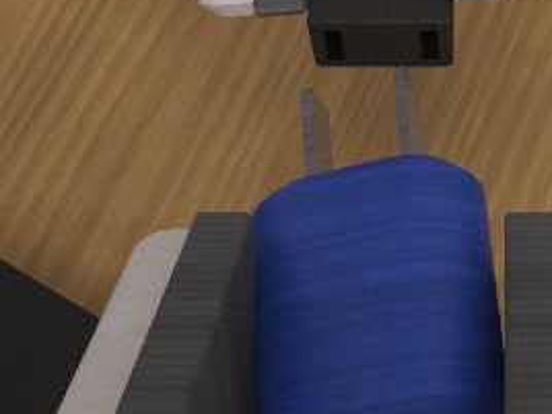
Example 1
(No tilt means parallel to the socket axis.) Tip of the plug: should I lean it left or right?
Right.

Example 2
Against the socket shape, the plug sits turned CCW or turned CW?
CCW

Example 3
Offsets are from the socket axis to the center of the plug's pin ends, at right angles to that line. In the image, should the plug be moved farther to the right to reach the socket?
Yes

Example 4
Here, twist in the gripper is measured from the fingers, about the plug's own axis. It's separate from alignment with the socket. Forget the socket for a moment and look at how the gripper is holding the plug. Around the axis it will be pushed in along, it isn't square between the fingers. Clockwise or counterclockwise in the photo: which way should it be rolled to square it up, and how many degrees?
clockwise, 15.5 degrees

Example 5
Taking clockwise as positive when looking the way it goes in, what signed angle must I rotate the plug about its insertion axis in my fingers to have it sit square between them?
15.5°

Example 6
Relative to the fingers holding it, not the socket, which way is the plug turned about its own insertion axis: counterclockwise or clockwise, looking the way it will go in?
Counterclockwise
